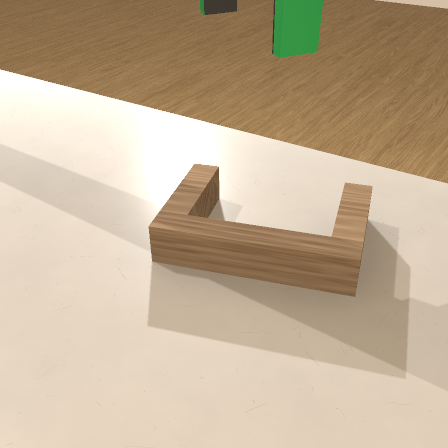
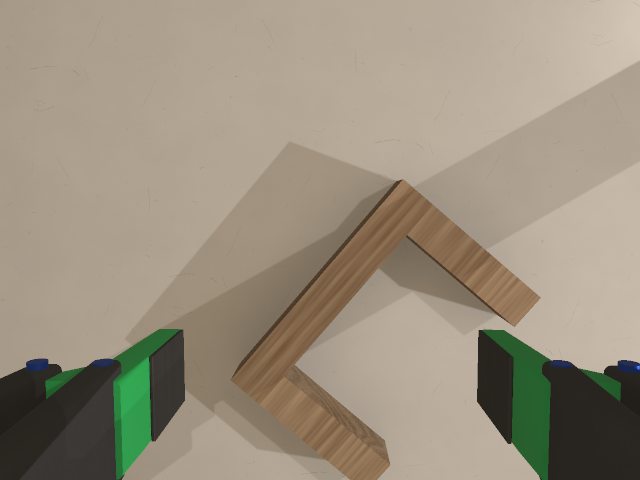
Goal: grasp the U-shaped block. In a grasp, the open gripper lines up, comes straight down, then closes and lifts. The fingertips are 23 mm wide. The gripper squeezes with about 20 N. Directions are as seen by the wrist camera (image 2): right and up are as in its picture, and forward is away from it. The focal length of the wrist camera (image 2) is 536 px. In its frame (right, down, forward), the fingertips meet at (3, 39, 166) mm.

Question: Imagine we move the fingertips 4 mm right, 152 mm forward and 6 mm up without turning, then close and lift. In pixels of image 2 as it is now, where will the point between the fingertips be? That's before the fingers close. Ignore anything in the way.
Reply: (332, 294)

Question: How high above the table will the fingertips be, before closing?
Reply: 25 mm

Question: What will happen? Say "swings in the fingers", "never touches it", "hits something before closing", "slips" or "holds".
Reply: holds
